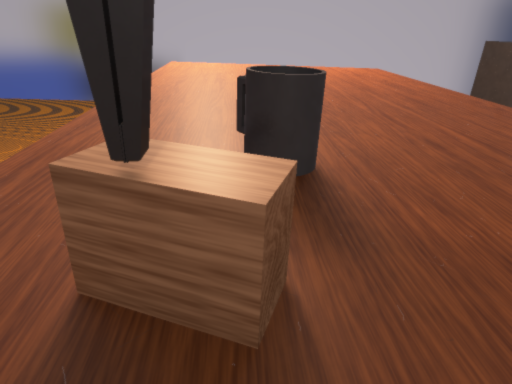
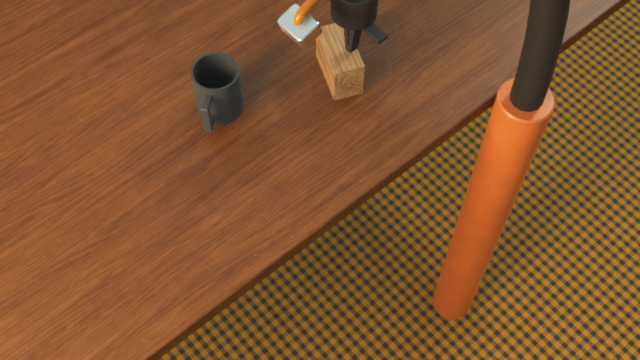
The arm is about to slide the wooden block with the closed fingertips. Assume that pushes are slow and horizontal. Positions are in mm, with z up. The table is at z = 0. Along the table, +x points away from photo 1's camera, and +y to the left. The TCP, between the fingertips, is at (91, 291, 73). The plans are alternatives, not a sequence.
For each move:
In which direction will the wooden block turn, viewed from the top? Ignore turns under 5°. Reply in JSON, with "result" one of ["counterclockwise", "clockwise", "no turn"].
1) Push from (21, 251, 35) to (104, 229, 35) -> {"result": "counterclockwise"}
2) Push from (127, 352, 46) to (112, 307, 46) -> {"result": "no turn"}
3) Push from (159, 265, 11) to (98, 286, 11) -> {"result": "counterclockwise"}
